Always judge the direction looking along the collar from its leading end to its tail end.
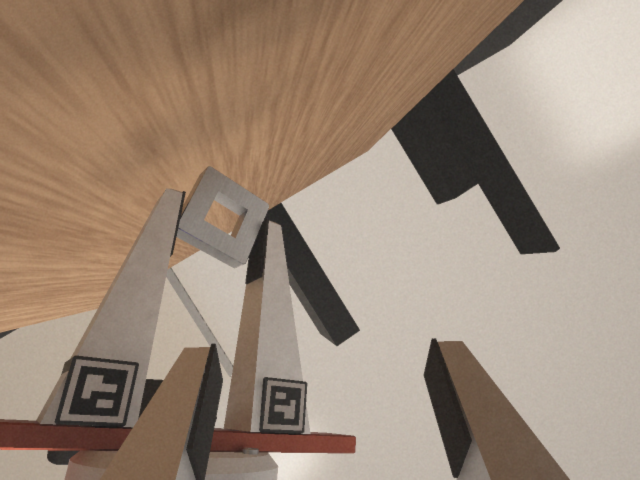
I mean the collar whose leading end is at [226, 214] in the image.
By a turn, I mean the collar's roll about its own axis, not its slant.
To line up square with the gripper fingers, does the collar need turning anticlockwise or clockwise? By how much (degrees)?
14 deg anticlockwise
